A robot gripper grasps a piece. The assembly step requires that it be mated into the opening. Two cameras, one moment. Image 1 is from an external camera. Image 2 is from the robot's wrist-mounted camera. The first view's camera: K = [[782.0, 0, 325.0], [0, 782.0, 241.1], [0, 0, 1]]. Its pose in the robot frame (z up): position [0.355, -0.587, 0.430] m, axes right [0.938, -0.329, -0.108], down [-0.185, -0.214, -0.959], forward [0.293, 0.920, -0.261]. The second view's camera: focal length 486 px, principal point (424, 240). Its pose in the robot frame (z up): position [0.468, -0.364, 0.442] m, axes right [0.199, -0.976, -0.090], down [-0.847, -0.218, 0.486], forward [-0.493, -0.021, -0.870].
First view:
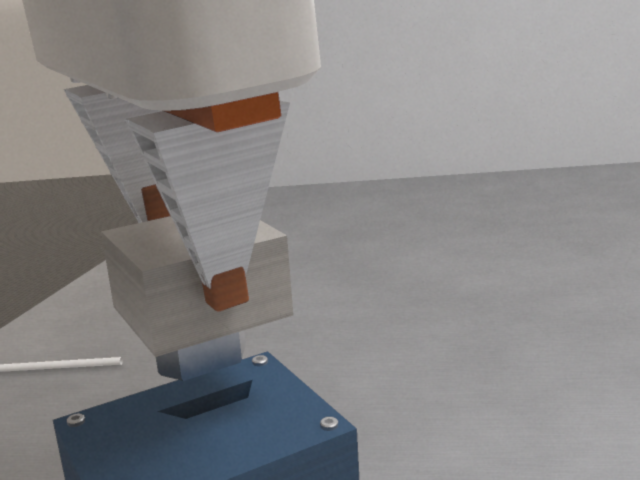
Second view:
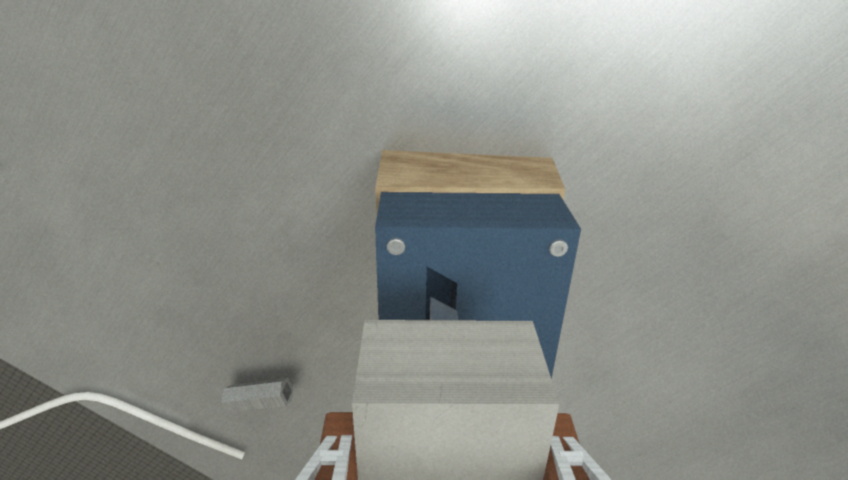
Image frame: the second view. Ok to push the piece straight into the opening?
Yes. It's lined up and straight, so push it straight in.

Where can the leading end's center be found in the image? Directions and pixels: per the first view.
(208, 367)

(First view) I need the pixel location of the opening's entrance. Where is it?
(211, 401)

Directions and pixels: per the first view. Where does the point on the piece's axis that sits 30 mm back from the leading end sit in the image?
(196, 270)

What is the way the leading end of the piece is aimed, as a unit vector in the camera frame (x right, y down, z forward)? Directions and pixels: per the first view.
[0.06, 0.94, 0.34]

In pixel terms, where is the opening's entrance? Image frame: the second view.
(440, 310)

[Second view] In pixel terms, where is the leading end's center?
(442, 336)

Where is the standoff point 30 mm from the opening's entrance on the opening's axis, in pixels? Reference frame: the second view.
(445, 388)

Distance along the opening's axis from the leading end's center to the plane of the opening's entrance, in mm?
11.4 mm

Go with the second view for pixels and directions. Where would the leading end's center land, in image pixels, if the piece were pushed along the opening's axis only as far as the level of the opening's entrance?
(440, 310)

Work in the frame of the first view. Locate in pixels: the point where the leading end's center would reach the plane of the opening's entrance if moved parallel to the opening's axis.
(212, 401)
